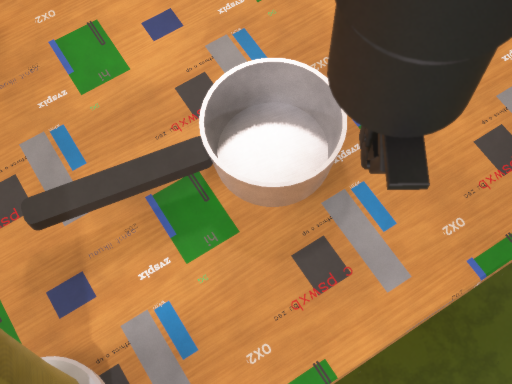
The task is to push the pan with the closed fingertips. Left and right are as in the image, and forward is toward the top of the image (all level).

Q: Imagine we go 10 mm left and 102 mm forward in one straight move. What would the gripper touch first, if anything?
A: Nothing
